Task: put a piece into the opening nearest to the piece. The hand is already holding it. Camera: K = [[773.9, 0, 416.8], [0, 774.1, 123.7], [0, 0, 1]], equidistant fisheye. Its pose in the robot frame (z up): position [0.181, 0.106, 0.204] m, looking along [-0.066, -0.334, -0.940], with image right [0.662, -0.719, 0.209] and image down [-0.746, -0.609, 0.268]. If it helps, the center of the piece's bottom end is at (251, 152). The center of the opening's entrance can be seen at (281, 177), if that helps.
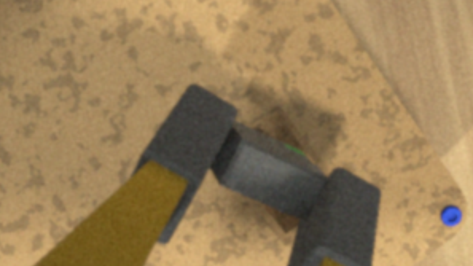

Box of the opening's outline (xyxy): [220, 113, 341, 237]
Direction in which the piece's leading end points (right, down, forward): [-0.41, -0.23, 0.88]
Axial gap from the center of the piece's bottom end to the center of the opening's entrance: 9.5 mm
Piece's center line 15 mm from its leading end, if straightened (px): (252, 176)
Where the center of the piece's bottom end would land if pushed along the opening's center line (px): (251, 139)

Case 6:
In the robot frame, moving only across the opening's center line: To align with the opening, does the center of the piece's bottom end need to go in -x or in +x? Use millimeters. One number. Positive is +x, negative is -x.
-2.6

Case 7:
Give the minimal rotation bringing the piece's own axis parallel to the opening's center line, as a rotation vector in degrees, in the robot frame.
[-8, -9, 0]

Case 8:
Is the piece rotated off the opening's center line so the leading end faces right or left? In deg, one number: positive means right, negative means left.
-12

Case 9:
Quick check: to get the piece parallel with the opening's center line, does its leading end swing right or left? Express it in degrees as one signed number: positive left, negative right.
-12

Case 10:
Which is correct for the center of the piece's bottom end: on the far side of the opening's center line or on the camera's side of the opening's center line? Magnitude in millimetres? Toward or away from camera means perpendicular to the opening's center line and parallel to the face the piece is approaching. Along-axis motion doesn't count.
9.3 mm to the camera's side

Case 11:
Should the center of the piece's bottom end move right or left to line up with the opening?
Right

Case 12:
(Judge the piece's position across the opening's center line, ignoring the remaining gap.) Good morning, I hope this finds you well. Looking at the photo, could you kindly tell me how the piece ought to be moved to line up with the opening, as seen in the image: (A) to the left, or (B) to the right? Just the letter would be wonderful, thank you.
B

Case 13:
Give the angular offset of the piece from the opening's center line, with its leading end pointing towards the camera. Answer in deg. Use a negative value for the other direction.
-1

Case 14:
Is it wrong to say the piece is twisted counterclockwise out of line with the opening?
No

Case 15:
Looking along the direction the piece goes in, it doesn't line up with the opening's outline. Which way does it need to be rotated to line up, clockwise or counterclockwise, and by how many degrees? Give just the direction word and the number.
clockwise 25

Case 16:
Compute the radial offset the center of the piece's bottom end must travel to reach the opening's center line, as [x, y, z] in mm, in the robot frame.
[-2.6, -10.8, 0.0]
